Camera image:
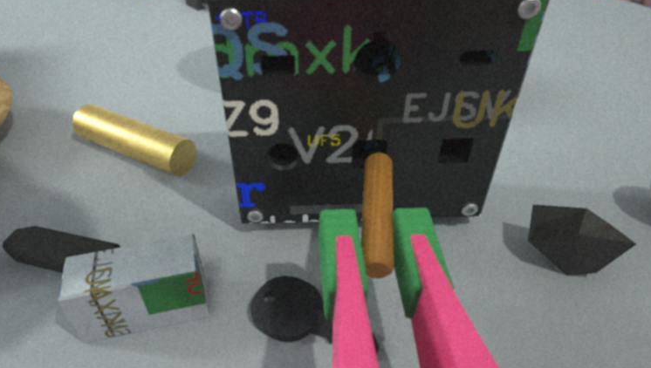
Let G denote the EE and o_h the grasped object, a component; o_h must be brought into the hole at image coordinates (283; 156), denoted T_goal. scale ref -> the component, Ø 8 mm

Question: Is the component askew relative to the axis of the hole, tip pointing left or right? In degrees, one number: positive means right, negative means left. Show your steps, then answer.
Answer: Tip at (378, 161)
30 mm back along its center line: (377, 233)
If it were straight, that would be at (396, 233)
The difference has a component of 18.7 px left
At about 3.96 px/mm, that's 18.7 / 3.96 = 4.7 mm
Its back end leans asin(4.7 / 30) = 9° that way, so its tip points right
Final answer: 9

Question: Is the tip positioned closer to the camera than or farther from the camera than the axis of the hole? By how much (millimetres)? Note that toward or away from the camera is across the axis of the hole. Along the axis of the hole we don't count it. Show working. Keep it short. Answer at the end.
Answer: Tip at (378, 161), hole at (283, 156)
Gap along the axis ≈ 1.7 mm
Pushed straight in, it lands at (377, 158)
Its miss has a component of 12.8 px farther from the camera
Scale that way ≈ 2.59 px/mm
Offset = 12.8 / 2.59 = 4.9 mm
Final answer: Farther, 4.9 mm

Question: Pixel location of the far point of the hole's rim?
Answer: (285, 167)

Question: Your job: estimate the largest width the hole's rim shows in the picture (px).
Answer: 28 px

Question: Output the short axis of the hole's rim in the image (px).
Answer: 22 px

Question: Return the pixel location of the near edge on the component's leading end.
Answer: (378, 153)

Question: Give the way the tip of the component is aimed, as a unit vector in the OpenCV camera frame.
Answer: [0.15, -0.65, 0.74]
